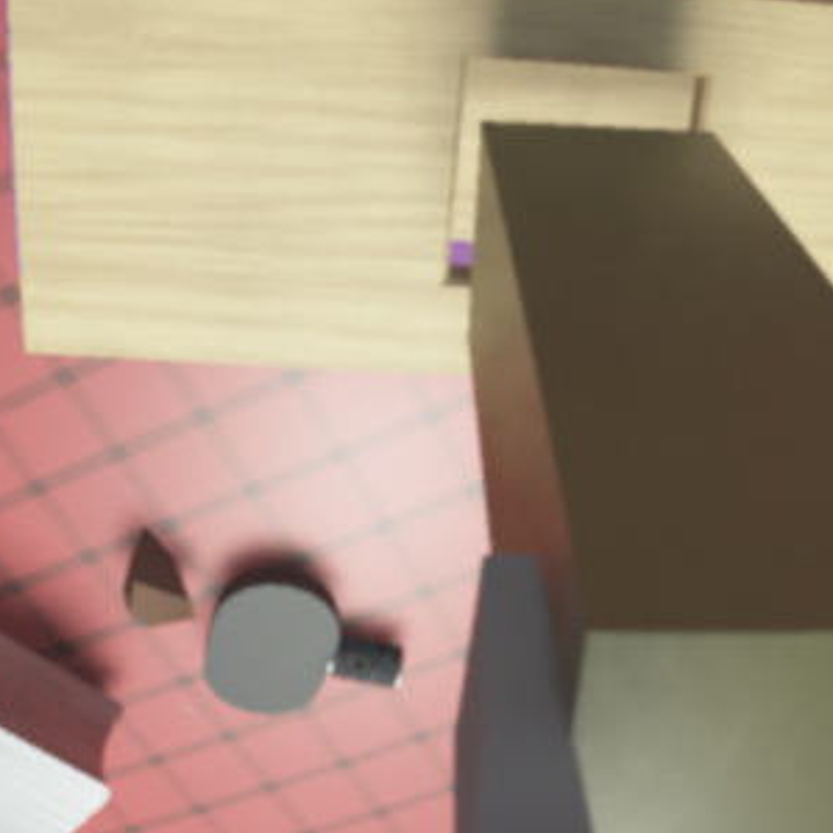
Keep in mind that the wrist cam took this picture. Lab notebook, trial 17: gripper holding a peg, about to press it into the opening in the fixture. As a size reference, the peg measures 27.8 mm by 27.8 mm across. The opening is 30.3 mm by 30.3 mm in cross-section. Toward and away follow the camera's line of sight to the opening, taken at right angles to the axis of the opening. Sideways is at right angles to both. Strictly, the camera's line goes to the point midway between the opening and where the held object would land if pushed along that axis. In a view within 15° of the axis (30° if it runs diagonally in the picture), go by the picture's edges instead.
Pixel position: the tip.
(588, 237)

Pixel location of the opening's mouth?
(575, 181)

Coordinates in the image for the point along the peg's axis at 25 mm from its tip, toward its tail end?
(619, 319)

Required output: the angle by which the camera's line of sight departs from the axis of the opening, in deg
24

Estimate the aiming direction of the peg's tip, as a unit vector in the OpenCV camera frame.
[0.05, -0.38, 0.92]

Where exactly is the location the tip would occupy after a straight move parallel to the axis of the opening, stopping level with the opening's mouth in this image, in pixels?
(573, 196)

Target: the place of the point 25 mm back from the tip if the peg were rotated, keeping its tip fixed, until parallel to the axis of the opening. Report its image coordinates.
(624, 339)

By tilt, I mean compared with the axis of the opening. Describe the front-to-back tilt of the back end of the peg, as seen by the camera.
Leaning toward the camera

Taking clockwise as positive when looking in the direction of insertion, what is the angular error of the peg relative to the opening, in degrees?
-2°

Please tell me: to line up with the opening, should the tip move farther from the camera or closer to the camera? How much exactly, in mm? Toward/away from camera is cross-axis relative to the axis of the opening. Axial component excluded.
2 mm closer
